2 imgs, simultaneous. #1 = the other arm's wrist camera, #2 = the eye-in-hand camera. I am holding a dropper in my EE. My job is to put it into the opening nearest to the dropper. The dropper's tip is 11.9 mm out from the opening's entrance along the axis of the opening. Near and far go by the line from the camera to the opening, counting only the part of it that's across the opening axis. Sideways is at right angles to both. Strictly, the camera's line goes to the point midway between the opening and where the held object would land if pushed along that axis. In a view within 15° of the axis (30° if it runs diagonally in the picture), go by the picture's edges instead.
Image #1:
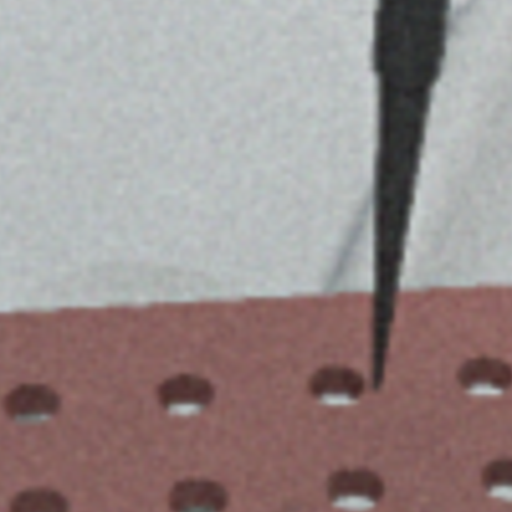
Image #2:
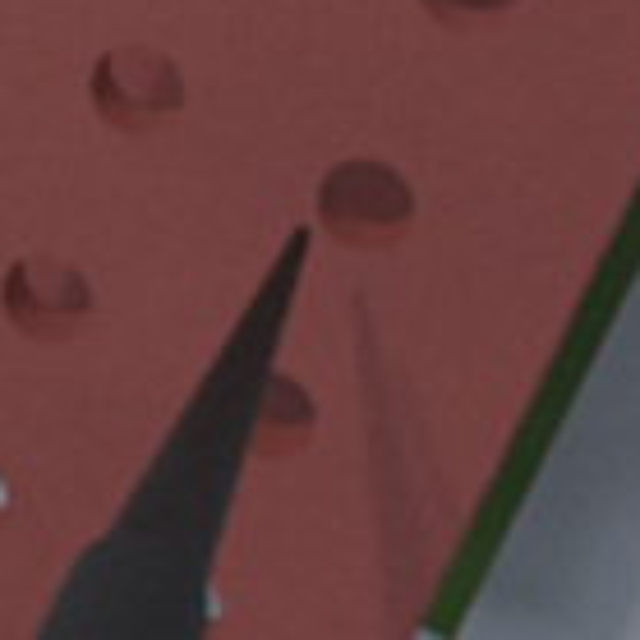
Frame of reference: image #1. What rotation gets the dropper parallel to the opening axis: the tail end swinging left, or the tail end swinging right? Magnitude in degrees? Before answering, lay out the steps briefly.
Tip at (375,388)
30 mm back along its center line: (397,163)
If it were straight, that would be at (383,159)
The difference has a component of 14.3 px right
At about 9.99 px/mm, that's 14.3 / 9.99 = 1.4 mm
Its tail end leans asin(1.4 / 30) = 3° that way, so its tip points left
Answer: Left, 3°

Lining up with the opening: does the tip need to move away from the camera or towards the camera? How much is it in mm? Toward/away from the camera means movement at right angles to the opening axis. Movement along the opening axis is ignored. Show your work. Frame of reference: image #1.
Image #1: tip at (375,388), opening at (354,488)
Image #2: tip at (302,233), opening at (366,205)
Let g be the gap along the axis, d the offset away from image #1's camera, and s the offset to the right in image #1
s ≈ 2.0 mm
In image #1 it looks 10.9 mm out along the axis: 0.73 g + 0.68 d = 10.9
In image #2 it looks -2.9 mm across the axis (right is positive): -0.99 d + 0.15 s = -2.9
Solving: g = 11.9 mm, d = 3.2 mm
Answer: Towards, 3.2 mm

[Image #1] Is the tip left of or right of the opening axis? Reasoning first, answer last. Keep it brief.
Tip at (375,388), opening at (354,488)
Gap along the axis ≈ 11.9 mm
Pushed straight in, it lands at (373,469)
Its miss has a component of 17.8 px right
Scale that way ≈ 8.93 px/mm
Offset = 17.8 / 8.93 = 2.0 mm
Answer: Right
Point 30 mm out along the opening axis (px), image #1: (360,273)
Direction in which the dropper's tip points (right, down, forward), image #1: [-0.10, 0.64, 0.76]
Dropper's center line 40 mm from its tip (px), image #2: (143,587)
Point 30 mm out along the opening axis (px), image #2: (260,435)
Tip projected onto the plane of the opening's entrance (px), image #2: (341,156)
